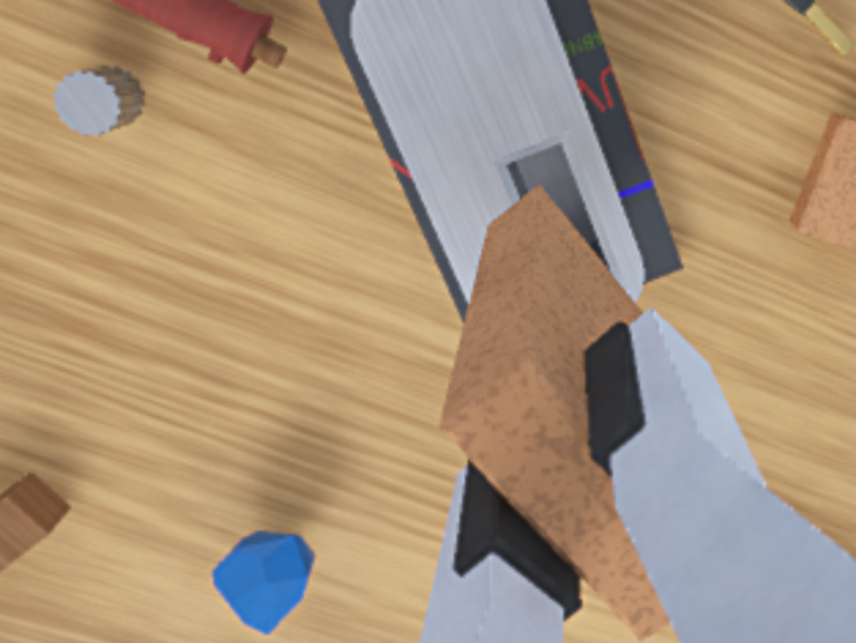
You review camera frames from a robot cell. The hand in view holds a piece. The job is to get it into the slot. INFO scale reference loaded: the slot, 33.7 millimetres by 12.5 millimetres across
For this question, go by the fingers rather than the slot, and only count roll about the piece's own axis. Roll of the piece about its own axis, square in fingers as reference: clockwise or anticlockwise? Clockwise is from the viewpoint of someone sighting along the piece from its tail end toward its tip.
clockwise
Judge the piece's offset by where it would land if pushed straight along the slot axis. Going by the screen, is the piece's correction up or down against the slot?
The correction is down on the screen.
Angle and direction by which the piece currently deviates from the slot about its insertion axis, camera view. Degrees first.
17° counterclockwise
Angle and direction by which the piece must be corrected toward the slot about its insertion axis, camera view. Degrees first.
17° clockwise
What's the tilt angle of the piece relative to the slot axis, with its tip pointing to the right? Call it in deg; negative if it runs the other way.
+3
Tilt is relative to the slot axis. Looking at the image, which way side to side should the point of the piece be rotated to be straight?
Left
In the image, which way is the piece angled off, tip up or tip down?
Tip up
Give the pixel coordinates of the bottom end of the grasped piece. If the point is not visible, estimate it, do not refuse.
(573, 275)
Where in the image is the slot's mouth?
(563, 228)
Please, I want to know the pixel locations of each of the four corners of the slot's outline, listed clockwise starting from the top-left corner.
(506, 166), (561, 144), (617, 287), (564, 308)
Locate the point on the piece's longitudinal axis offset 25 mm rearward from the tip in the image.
(576, 327)
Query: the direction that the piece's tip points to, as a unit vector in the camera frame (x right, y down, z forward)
[-0.04, -0.36, 0.93]
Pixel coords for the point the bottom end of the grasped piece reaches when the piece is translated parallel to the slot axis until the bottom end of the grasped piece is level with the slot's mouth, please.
(559, 218)
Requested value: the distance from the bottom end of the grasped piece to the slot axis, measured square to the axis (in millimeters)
2.4 mm
